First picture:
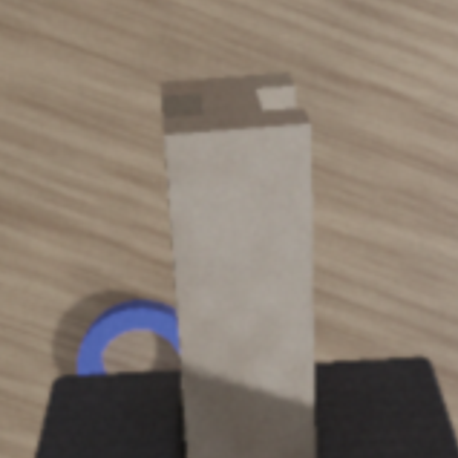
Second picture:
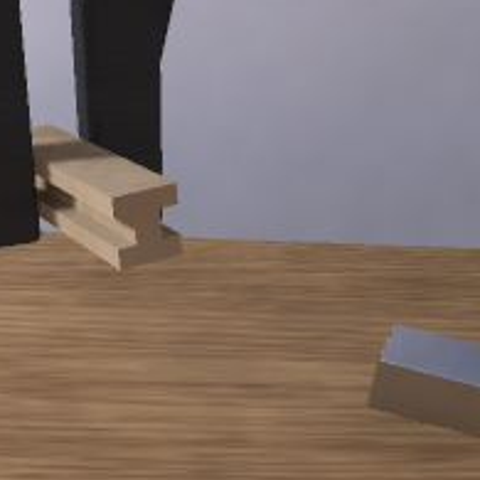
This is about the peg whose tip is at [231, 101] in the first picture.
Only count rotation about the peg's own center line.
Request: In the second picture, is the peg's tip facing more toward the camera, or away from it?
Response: Toward

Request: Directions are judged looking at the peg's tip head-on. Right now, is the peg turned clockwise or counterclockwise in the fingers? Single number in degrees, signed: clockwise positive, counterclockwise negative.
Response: -5
